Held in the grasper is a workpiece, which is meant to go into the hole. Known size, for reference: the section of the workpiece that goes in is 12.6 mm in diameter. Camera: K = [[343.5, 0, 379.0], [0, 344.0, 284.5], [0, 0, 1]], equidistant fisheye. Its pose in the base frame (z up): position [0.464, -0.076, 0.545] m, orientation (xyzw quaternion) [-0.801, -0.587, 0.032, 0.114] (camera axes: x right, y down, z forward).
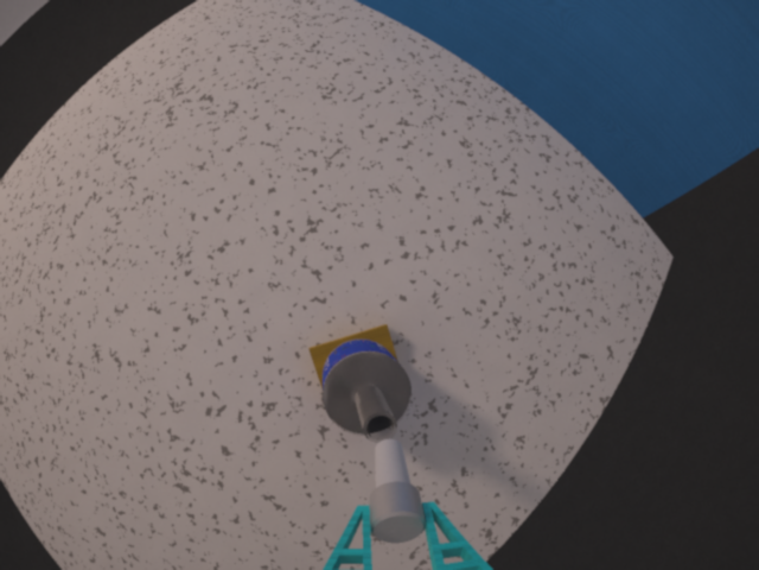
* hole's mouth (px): (380, 428)
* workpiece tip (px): (388, 449)
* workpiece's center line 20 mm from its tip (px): (392, 483)
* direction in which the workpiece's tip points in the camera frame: [-0.05, -0.22, 0.97]
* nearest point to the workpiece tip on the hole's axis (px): (388, 449)
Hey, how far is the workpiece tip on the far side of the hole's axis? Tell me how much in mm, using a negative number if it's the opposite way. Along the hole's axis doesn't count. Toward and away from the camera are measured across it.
-0.1
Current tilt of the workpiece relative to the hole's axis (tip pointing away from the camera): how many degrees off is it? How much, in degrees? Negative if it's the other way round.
-9.1
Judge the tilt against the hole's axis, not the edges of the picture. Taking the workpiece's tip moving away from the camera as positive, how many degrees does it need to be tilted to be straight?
9.1°
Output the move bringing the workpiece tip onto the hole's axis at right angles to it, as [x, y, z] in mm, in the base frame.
[0.1, 0.0, 0.0]
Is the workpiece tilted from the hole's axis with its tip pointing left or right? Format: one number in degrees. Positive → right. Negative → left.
9.4
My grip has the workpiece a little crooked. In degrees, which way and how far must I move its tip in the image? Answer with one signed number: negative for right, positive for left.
9.4°
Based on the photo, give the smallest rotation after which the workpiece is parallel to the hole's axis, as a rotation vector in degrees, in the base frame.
[-9, -9, 2]
